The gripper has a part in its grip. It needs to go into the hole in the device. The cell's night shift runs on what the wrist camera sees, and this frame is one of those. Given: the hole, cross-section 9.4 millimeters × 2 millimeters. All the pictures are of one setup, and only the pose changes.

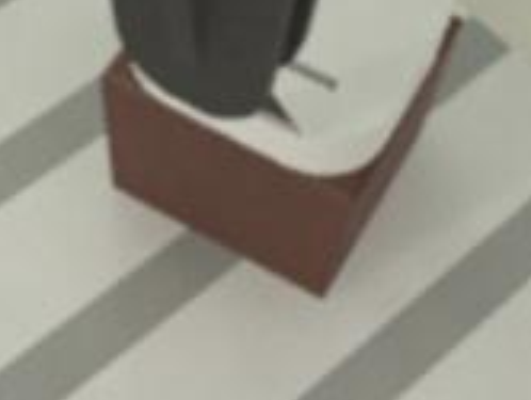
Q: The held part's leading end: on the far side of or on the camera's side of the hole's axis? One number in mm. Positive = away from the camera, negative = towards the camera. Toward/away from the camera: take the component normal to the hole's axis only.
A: -9.9
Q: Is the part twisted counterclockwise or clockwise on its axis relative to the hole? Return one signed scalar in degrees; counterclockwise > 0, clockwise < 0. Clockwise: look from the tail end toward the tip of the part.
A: 0
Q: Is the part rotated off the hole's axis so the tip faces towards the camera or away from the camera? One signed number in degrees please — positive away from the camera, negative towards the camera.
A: 22
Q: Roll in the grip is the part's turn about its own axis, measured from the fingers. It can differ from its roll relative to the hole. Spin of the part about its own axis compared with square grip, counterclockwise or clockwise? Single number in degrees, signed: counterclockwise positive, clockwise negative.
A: 0
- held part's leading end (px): (275, 123)
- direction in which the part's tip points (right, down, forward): [0.18, 0.11, 0.98]

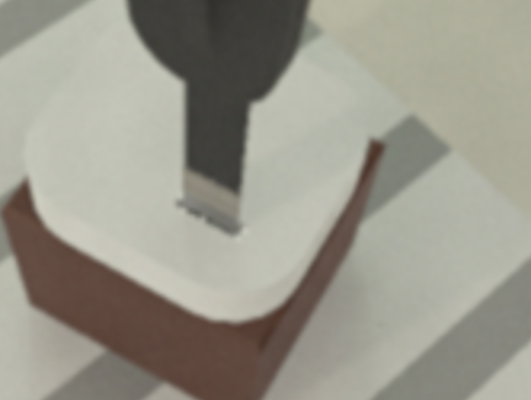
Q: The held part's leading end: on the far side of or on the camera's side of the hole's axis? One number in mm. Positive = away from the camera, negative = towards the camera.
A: -0.5
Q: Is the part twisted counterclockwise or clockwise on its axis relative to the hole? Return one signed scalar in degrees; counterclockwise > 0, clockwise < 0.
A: 0
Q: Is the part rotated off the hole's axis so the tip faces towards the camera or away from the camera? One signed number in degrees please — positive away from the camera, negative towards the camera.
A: 0
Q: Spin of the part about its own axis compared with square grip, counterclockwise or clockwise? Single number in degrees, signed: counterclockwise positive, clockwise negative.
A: 0
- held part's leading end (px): (210, 216)
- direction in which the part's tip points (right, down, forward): [-0.06, 0.45, 0.89]

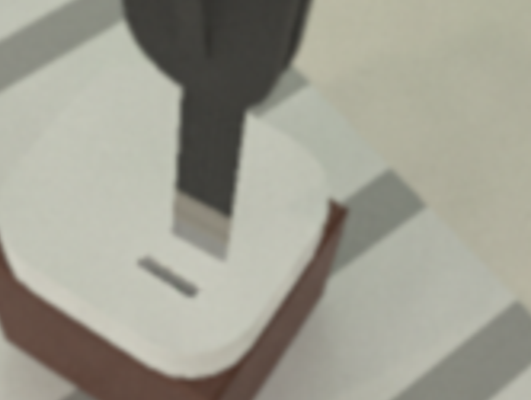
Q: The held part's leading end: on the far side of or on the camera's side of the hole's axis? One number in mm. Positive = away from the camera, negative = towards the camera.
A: -0.5
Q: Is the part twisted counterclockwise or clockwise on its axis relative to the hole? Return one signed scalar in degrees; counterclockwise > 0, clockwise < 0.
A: 2
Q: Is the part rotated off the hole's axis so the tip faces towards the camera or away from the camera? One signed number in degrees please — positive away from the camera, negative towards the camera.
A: -7
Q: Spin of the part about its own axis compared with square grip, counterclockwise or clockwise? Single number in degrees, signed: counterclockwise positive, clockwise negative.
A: -1
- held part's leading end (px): (199, 246)
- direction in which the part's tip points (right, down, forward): [-0.09, 0.56, 0.82]

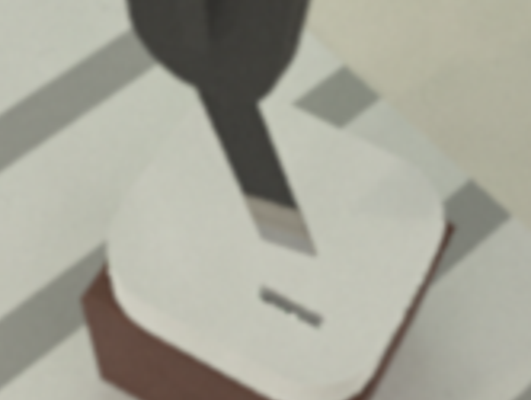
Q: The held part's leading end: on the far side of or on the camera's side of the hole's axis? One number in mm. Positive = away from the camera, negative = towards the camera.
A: 3.6
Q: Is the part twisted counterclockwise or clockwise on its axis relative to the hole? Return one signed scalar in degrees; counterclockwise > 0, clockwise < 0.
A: 0
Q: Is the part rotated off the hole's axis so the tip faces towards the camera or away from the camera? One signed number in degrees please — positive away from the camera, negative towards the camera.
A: -7
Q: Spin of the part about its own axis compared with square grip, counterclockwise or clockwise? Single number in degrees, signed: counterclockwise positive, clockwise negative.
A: 0
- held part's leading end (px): (289, 246)
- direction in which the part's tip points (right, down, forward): [0.27, 0.59, 0.76]

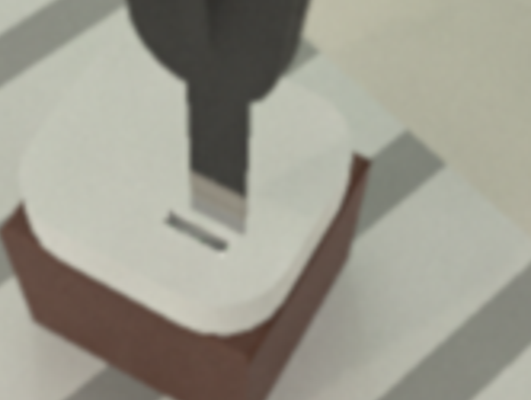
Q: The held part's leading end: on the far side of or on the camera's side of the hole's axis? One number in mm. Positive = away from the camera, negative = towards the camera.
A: -1.6
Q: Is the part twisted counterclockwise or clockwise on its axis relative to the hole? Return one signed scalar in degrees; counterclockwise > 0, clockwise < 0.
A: 0
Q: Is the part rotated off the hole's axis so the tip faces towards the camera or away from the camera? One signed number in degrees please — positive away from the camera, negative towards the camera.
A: 0
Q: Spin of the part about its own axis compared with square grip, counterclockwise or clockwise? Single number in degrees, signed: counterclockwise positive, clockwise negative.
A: 0
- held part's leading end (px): (218, 220)
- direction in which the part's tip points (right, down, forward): [-0.02, 0.47, 0.88]

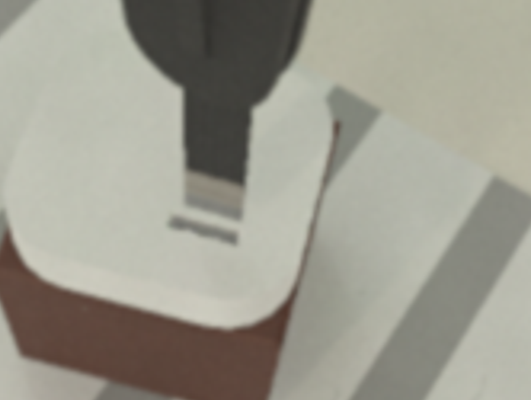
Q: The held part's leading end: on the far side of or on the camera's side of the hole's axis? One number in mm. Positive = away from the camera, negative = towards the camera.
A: 1.0
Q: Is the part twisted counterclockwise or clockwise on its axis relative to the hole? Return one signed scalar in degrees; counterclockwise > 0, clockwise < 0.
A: -3
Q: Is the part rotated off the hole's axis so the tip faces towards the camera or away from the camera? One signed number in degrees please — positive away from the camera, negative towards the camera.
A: 1
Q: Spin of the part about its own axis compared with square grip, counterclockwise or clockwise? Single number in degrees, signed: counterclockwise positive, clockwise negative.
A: 12
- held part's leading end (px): (213, 211)
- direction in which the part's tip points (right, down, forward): [-0.04, 0.44, 0.90]

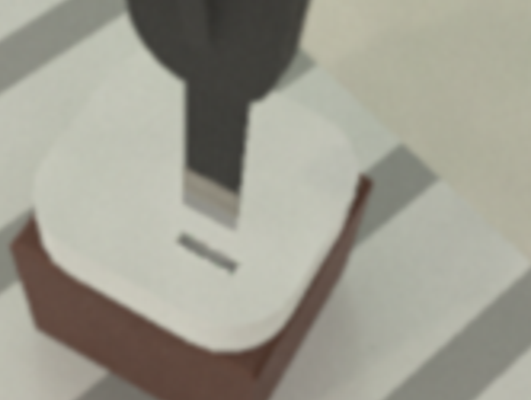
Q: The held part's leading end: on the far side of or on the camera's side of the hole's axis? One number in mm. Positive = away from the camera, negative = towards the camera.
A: 0.0
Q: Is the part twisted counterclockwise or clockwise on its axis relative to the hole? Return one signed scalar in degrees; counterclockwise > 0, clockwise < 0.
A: 0
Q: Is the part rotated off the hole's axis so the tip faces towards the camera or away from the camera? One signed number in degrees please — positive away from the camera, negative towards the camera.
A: 0
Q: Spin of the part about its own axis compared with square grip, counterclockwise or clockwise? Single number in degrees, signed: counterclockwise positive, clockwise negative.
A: 0
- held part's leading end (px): (210, 216)
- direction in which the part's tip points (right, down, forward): [-0.06, 0.45, 0.89]
